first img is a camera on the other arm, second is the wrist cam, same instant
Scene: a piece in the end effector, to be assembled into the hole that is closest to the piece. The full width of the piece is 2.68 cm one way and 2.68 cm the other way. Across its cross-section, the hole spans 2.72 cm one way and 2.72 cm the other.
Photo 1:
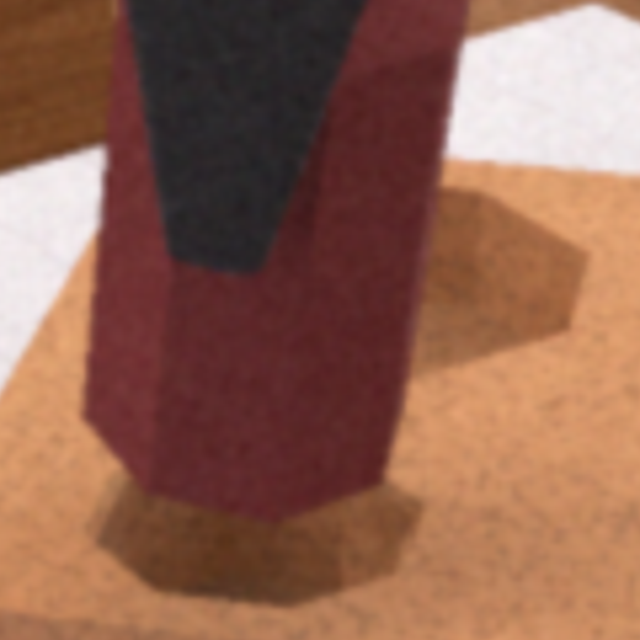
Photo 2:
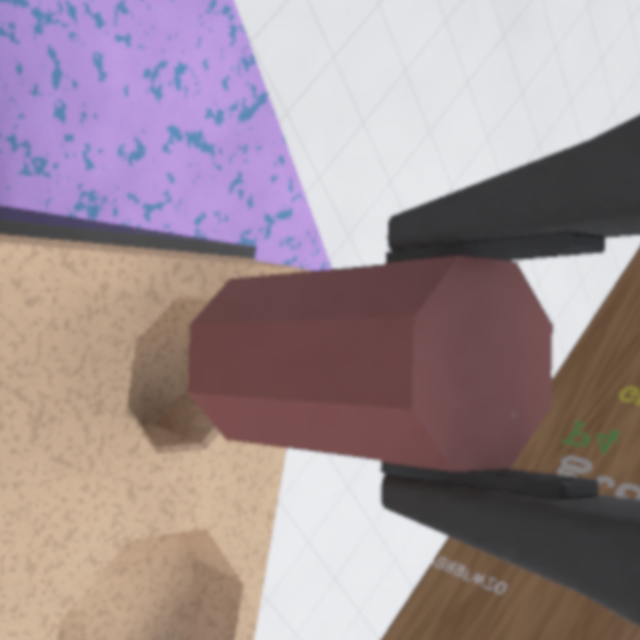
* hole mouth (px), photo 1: (255, 519)
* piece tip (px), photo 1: (244, 411)
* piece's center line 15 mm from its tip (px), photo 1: (261, 277)
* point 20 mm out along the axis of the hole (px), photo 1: (256, 321)
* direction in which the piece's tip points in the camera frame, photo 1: [-0.06, 0.81, 0.58]
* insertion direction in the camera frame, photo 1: [0.02, 0.92, 0.39]
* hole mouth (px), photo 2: (193, 374)
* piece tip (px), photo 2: (253, 360)
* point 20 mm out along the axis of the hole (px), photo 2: (275, 401)
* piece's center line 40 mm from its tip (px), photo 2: (449, 363)
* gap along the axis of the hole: 14.0 mm
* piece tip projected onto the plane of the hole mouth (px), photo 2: (197, 343)
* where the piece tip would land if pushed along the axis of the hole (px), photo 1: (243, 550)
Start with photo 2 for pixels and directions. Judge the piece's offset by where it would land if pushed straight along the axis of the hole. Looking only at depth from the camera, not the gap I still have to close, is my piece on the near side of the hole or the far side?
It's on the near side.
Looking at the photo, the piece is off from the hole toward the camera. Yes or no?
Yes
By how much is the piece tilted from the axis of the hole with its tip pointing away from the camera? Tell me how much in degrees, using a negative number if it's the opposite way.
+9.9
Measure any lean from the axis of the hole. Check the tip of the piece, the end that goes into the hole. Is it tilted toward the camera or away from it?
Away from it
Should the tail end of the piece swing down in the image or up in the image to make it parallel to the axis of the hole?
down
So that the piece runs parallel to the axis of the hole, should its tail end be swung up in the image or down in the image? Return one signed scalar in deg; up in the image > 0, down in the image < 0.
-9.4
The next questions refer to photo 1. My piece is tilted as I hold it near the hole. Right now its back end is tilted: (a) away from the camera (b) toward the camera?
b
